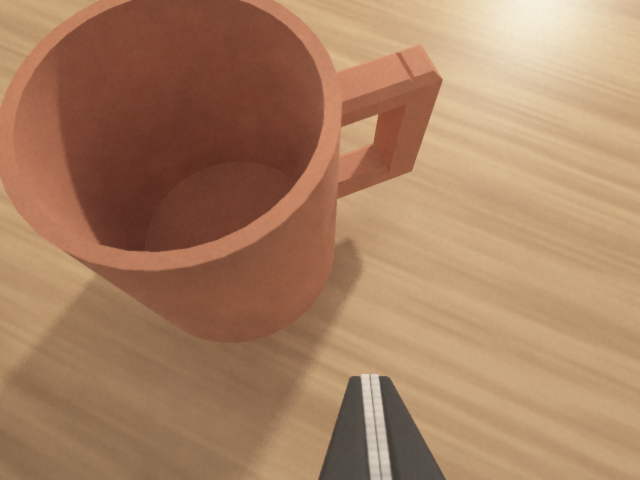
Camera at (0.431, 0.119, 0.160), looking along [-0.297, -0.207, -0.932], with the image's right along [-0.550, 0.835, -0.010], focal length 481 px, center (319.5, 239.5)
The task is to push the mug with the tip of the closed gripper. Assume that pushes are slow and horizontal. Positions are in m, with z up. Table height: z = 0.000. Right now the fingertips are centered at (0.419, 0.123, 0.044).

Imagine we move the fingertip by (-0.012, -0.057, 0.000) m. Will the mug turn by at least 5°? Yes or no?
Yes

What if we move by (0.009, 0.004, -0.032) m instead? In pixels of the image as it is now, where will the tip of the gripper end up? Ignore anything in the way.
(353, 433)

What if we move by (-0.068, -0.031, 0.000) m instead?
(398, 119)

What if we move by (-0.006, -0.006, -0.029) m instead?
(353, 368)

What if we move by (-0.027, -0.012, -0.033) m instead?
(372, 301)
